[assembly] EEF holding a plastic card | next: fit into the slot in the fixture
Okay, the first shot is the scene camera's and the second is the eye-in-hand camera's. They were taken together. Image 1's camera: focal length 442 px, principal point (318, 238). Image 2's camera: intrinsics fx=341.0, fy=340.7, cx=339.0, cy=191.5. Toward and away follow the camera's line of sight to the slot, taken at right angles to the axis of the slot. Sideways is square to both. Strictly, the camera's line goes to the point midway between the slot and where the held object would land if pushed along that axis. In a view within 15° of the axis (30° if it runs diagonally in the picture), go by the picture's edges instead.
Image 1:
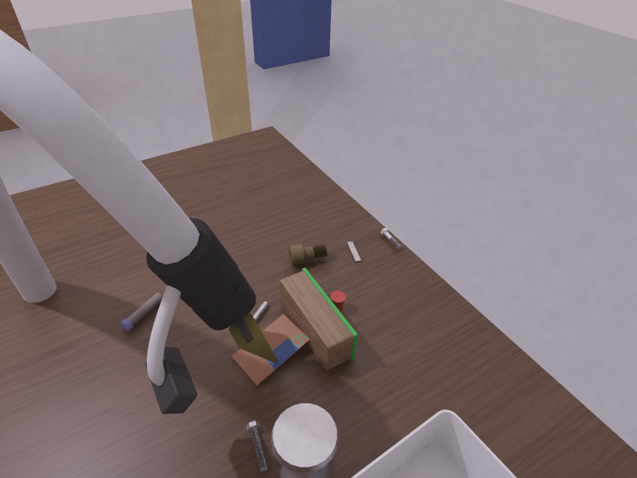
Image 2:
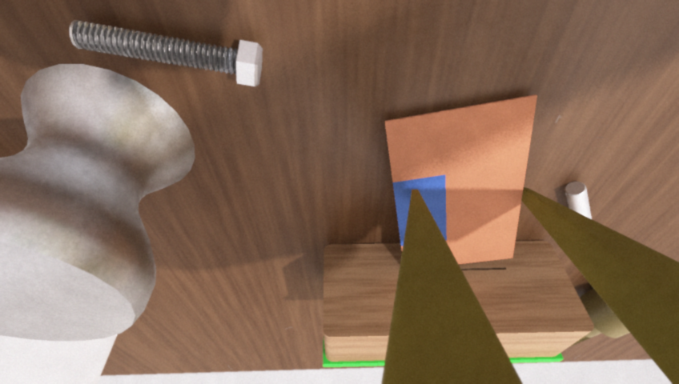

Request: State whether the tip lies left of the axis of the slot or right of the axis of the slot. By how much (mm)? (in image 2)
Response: 0.0 mm
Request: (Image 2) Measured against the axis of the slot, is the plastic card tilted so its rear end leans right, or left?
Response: left
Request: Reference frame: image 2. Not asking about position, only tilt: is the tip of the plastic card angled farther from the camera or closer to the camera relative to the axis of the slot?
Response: closer
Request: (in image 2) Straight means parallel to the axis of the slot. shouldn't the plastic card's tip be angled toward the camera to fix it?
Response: no
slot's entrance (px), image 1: (300, 324)
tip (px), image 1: (296, 326)
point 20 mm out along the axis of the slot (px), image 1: (286, 330)
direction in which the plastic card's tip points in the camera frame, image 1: [0.74, -0.56, 0.38]
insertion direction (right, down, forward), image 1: [0.86, -0.33, 0.39]
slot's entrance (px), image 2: (454, 269)
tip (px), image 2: (457, 263)
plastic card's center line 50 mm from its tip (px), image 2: (457, 186)
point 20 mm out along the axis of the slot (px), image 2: (464, 248)
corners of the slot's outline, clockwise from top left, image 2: (404, 269), (503, 267), (504, 269), (405, 271)
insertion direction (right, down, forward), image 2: [0.00, 0.68, 0.73]
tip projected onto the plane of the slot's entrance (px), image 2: (454, 269)
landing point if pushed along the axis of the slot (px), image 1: (300, 324)
